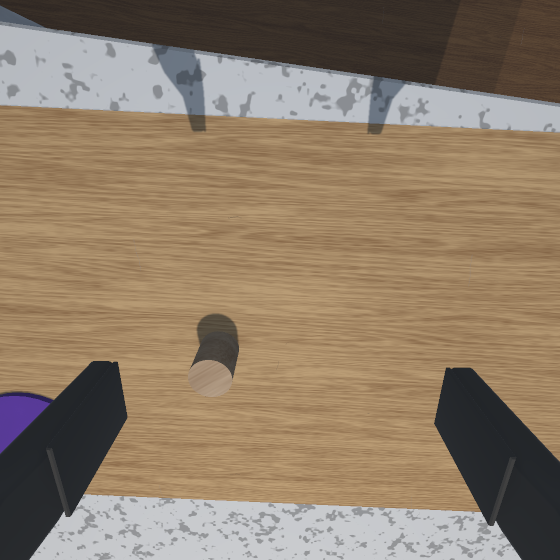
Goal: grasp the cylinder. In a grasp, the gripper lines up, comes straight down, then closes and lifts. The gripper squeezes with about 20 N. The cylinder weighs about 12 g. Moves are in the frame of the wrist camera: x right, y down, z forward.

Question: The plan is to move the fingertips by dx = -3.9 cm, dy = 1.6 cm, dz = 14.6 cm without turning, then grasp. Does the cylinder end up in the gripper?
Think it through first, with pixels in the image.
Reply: Open fingertips: (162, 346) and (281, 348)
Their height above the table: 1.4 cm
Way in: clear.
The fingers overlap it by 2.1 cm from their tips.
Width at the pads: 2.6 cm
Once gripped, the pads press on it about 5° from head-on.
Weight: about 12 g
Center of mass: (215, 362), 0.8 cm horizontally from the middle of where it's gripped
The pads can hold that.
Answer: Yes

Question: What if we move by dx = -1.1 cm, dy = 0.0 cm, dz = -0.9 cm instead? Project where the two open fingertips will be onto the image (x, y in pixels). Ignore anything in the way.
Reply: (53, 403) and (406, 410)

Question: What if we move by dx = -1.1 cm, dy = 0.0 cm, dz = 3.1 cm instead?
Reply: (132, 361) and (365, 365)

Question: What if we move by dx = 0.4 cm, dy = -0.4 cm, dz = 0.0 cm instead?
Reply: (139, 373) and (455, 379)

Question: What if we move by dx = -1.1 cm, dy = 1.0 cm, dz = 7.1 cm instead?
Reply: (168, 363) and (343, 366)
